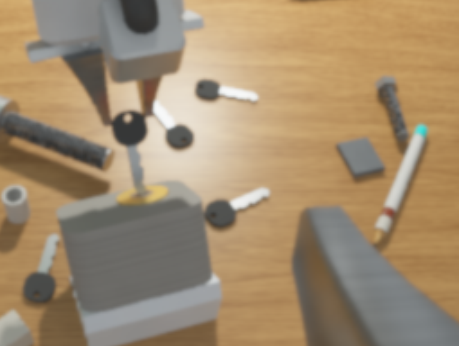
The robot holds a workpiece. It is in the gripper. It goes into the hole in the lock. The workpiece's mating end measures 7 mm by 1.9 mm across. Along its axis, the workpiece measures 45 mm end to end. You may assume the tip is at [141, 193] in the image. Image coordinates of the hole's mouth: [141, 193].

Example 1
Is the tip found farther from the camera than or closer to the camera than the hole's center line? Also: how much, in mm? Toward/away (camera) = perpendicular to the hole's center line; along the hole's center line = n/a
Can't tell exactly from this view: somewhere between 9.0 mm closer and 5.0 mm farther. I'd look again from closer, or from another side.
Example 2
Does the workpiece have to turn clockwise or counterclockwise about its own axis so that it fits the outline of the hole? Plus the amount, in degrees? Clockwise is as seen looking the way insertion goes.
Hard to tell from this view: probably between 35° clockwise and 28° counterclockwise. A closer look or another angle would help.
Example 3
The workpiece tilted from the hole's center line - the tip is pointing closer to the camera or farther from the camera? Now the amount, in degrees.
0°
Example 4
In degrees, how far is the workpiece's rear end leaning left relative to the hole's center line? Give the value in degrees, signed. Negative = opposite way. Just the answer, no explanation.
0
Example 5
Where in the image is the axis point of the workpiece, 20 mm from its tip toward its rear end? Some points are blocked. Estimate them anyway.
[135, 157]
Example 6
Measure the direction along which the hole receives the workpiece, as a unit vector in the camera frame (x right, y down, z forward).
[0.18, 0.91, 0.36]
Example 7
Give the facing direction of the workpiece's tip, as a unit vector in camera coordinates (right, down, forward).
[0.19, 0.91, 0.36]
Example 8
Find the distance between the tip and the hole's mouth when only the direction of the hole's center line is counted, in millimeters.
0.2
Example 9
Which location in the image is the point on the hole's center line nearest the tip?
[141, 193]
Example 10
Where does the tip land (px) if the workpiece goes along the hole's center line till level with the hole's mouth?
[142, 193]
